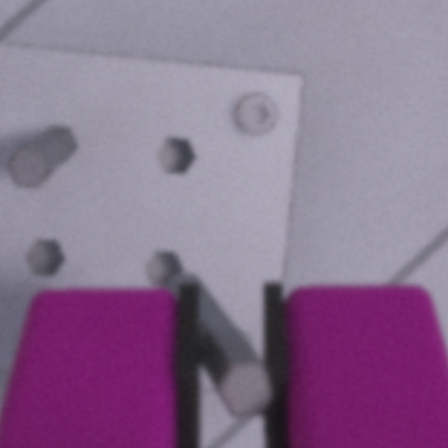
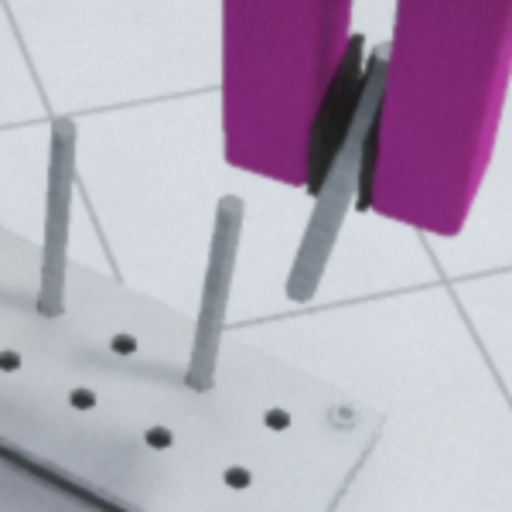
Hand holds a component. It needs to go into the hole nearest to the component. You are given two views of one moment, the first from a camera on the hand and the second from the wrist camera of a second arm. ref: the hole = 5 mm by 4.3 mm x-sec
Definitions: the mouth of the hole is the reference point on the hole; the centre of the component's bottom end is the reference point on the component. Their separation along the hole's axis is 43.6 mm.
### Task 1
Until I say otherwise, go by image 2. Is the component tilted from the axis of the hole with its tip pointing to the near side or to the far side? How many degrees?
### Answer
far side, 1 degree

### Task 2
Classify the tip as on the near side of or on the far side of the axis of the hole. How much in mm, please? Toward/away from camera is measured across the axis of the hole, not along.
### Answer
far side, 2.5 mm

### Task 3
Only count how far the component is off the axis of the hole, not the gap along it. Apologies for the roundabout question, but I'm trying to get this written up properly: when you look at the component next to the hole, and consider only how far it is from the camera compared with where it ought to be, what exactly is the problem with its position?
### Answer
It's too far from the camera

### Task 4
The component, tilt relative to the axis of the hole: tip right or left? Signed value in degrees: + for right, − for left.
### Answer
-5

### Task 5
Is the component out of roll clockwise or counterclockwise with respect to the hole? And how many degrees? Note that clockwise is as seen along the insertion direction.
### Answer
counterclockwise, 6 degrees

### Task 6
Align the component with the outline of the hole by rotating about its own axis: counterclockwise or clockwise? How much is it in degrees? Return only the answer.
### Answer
clockwise, 6 degrees
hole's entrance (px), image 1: (164, 269)
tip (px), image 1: (184, 293)
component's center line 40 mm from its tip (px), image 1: (233, 368)
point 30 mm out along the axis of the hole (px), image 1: (162, 304)
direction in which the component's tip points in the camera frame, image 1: [-0.13, 0.04, 0.99]
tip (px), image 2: (298, 292)
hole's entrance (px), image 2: (237, 477)
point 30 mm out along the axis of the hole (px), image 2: (263, 361)
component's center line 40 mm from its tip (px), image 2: (372, 98)
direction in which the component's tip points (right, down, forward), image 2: [-0.10, 0.54, 0.83]
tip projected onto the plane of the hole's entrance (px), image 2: (257, 468)
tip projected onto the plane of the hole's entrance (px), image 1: (182, 243)

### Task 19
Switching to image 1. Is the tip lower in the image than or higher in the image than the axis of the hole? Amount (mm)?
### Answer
higher, 3.0 mm

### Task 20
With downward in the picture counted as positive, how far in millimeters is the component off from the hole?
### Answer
-3.0 mm
